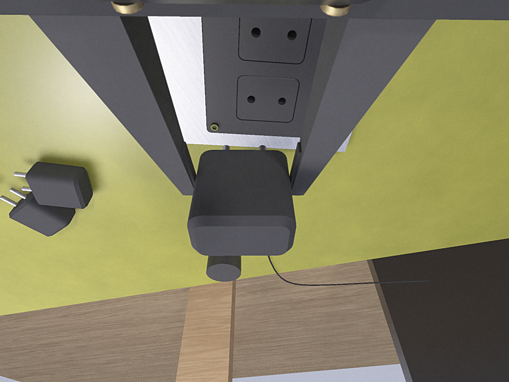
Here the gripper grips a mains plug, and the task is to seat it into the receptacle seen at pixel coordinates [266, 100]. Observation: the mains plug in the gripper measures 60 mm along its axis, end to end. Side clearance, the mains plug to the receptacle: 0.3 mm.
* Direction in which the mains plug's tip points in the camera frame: [-0.01, -0.71, 0.71]
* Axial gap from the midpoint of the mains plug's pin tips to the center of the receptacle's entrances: 41.4 mm
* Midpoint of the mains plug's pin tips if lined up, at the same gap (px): (269, 139)
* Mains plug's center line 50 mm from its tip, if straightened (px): (242, 221)
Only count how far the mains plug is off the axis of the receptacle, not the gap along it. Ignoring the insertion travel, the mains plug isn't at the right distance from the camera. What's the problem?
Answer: It's too far from the camera.
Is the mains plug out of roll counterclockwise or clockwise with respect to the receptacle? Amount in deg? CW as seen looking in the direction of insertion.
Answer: Counterclockwise, 3.5°
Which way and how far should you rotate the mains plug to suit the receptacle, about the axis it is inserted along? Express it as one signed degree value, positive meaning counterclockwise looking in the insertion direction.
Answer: -3.5°
